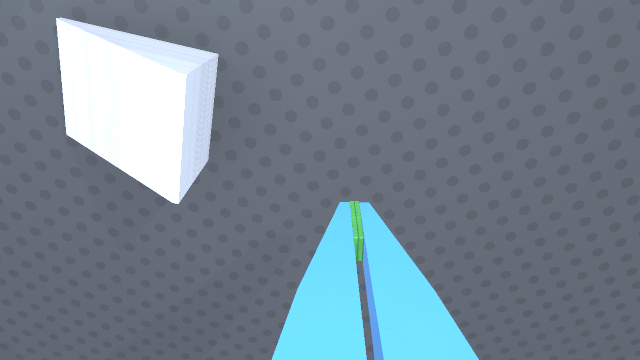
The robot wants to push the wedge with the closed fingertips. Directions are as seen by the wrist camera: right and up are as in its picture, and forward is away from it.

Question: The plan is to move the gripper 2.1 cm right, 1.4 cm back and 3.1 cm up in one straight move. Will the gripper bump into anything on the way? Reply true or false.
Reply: false
